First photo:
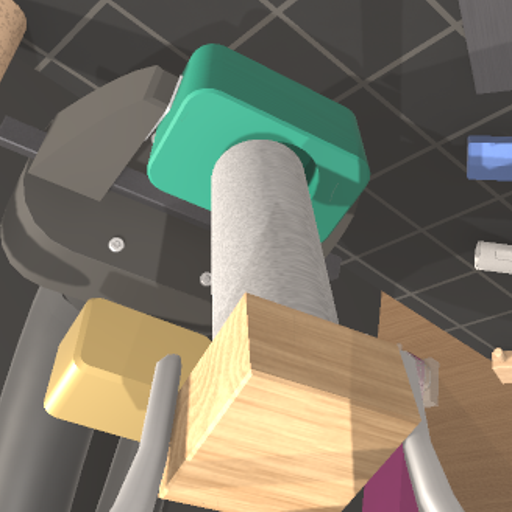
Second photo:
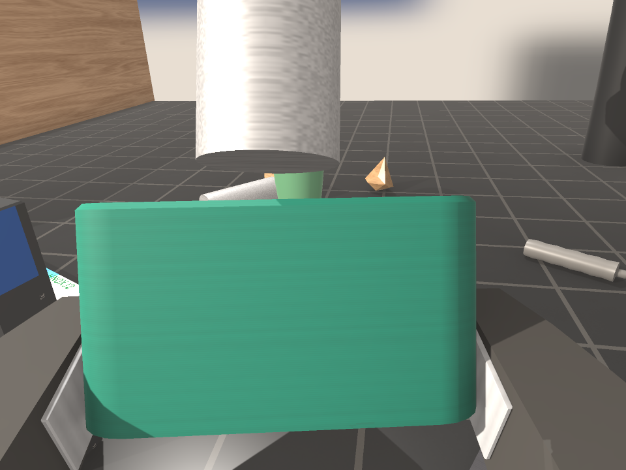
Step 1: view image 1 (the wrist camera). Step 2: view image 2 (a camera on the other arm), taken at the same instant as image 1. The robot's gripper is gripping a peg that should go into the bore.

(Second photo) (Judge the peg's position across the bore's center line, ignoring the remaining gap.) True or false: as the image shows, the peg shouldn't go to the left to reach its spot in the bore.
True
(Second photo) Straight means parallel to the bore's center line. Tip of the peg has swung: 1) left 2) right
1
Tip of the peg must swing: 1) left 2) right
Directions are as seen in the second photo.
2
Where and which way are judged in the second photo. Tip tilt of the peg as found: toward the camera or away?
As found, the tip is tilted 3° toward the camera.
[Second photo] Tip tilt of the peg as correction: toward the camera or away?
As correction, the tip should be tilted 3° away from the camera.
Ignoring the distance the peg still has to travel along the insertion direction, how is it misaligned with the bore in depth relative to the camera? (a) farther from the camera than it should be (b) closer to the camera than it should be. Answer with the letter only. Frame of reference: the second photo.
a
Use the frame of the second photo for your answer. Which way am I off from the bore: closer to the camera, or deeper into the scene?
Deeper into the scene.
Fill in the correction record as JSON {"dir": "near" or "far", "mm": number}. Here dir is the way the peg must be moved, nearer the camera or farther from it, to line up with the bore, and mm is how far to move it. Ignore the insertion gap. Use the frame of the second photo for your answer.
{"dir": "near", "mm": 2}
